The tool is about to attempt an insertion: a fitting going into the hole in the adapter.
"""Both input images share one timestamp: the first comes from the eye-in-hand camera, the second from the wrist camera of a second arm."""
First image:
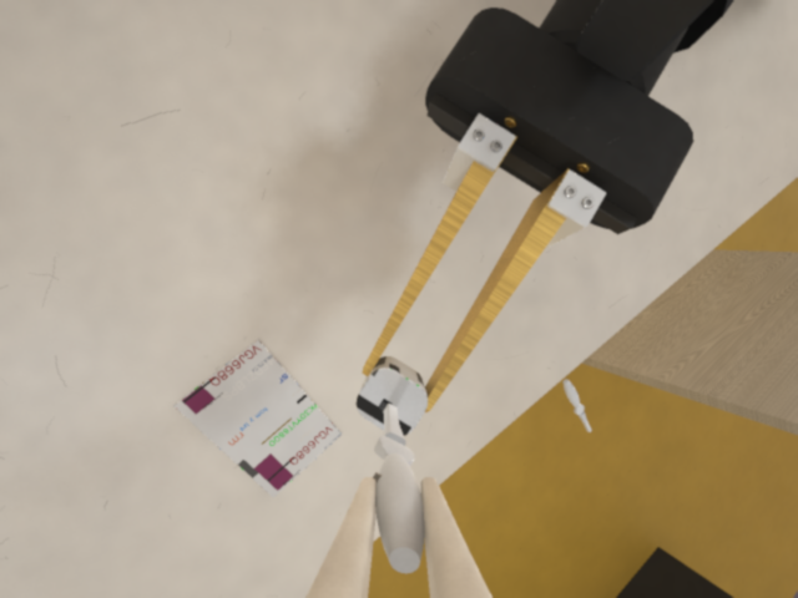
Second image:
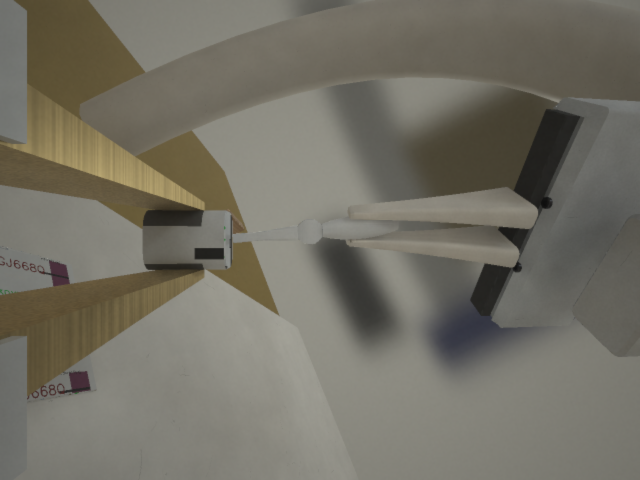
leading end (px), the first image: (390, 409)
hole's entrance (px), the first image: (385, 405)
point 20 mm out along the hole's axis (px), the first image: (383, 422)
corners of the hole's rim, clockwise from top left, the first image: (383, 397), (393, 403), (387, 413), (377, 407)
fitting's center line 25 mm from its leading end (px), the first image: (393, 440)
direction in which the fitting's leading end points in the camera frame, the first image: [-0.06, -0.09, 0.99]
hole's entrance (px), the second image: (230, 243)
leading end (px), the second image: (233, 238)
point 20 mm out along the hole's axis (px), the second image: (278, 243)
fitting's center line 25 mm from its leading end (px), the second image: (292, 233)
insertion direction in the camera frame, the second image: [-0.99, 0.00, -0.12]
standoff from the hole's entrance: 0.0013 m
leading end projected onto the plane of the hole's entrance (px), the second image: (230, 238)
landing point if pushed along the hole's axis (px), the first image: (390, 408)
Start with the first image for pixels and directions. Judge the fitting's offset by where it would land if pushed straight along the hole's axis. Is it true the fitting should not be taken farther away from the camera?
Yes
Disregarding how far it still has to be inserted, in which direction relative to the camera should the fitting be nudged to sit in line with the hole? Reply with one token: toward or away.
toward
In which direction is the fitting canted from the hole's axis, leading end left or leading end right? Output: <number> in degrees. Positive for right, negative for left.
-4
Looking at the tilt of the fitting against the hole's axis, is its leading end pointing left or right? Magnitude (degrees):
left, 4°
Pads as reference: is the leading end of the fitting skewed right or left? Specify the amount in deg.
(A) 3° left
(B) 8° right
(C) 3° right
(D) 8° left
A
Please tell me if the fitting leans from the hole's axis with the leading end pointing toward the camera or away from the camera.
toward
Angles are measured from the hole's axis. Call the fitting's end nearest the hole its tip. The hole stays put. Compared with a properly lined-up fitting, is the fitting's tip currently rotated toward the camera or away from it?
The tip is rotated 5° toward the camera.
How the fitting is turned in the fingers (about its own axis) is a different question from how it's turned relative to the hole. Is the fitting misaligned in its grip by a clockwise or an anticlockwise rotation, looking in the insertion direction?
Clockwise
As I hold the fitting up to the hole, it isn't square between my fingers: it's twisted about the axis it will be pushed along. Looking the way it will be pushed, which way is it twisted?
Clockwise
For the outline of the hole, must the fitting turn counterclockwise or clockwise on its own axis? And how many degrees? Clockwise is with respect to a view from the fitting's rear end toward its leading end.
Can't tell exactly from this view: probably between 13° clockwise and 16° counterclockwise. A closer look or another angle would help.
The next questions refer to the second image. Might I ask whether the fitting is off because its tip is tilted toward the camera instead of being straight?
Yes
